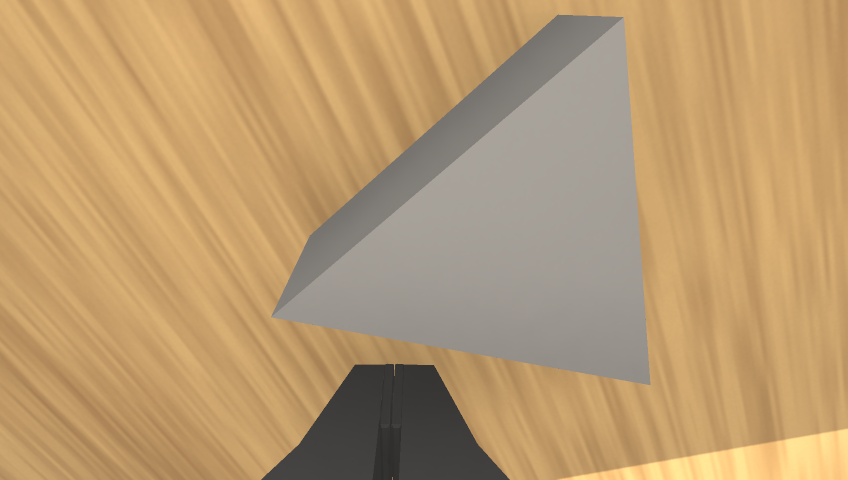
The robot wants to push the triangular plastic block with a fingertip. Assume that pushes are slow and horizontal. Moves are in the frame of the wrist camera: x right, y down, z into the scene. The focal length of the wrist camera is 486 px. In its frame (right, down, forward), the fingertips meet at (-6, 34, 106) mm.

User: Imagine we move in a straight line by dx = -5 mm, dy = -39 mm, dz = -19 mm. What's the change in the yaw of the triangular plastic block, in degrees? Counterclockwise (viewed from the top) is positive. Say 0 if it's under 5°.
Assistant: -36

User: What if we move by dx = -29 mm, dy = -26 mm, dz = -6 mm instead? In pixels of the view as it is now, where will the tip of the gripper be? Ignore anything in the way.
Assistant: (254, 275)
